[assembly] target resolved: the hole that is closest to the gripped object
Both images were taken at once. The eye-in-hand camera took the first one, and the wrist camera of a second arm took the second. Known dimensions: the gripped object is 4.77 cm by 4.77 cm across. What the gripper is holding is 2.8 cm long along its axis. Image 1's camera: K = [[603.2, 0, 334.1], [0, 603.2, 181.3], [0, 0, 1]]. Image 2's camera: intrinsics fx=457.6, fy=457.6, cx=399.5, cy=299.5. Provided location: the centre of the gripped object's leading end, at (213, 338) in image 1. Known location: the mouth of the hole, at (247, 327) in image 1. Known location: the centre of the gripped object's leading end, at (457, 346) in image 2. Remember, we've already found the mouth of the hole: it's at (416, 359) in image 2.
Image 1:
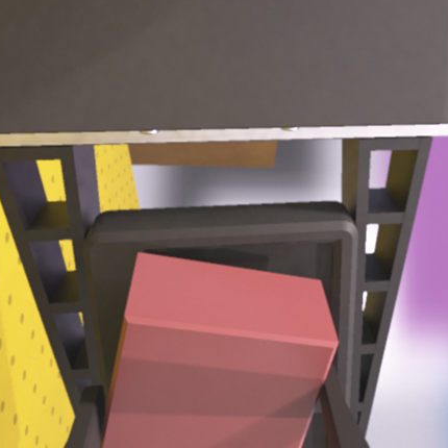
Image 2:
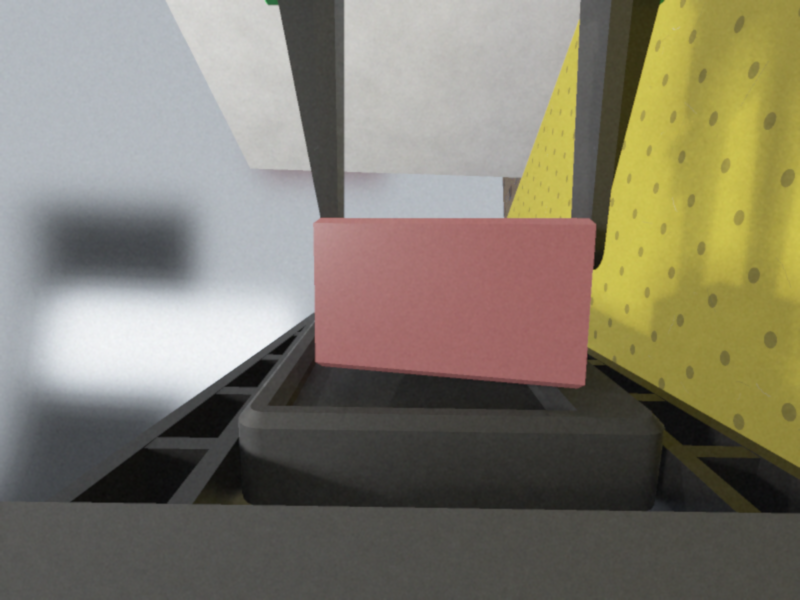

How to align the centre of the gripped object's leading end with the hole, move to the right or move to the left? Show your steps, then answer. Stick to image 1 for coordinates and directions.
Leading end at (213, 338), hole at (247, 327)
Gap along the axis ≈ 3.0 mm
Pushed straight in, it lands at (213, 332)
Its miss has a component of 33.5 px to the left
Scale that way ≈ 3.63 px/mm
Offset = 33.5 / 3.63 = 9.2 mm
Final answer: Right
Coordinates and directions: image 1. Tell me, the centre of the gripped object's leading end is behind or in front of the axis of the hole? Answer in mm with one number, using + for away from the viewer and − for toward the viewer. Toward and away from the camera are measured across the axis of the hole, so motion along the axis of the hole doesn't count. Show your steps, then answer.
Image 1: leading end at (213, 338), hole at (247, 327)
Image 2: leading end at (457, 346), hole at (416, 359)
Let g be the gap along the axis, d the offset away from image 1's camera, and s the offset to the right in image 1
s ≈ -9.2 mm
In image 1 it looks 1.9 mm out along the axis: 0.57 g + 0.82 d + 0.04 s = 1.9
In image 2 it looks 3.2 mm out along the axis: 0.95 g + 0.31 d - 0.01 s = 3.2
Solving: g = 3.1 mm, d = 0.6 mm
Final answer: 0.6
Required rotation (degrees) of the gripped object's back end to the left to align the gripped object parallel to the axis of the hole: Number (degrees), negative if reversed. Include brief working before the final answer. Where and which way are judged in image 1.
Leading end at (213, 338)
20 mm back along its center line: (213, 390)
If it were straight, that would be at (212, 387)
The difference has a component of 0.6 px to the right
At about 4.19 px/mm, that's 0.6 / 4.19 = 0.1 mm
Its back end leans asin(0.1 / 20) = 0° that way
Final answer: 0
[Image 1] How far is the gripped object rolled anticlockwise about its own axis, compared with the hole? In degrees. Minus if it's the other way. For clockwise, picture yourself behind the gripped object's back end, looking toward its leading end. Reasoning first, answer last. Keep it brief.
Across its leading end, its midline runs from (127, 328) to (293, 348)
Matched to the hole, that would run from (126, 345) to (296, 331)
So it's rolled about 15° clockwise
Final answer: -15
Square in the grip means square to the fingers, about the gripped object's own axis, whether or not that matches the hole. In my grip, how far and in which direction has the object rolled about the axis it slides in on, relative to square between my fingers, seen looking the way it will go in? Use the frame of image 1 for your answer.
15° clockwise
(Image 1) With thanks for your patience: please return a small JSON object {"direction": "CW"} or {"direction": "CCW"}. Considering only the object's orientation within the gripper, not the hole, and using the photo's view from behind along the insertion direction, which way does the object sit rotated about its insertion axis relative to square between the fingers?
{"direction": "CW"}
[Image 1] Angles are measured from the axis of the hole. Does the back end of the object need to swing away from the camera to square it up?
No
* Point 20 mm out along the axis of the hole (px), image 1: (250, 374)
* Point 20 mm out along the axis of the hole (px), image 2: (419, 271)
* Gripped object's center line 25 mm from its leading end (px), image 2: (460, 235)
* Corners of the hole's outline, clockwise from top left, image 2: (326, 330), (501, 333), (561, 405), (281, 401)
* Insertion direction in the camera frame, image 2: [-0.02, 0.98, 0.19]
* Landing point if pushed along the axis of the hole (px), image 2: (457, 359)
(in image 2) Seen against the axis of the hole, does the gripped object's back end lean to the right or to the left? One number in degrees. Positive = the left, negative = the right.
1
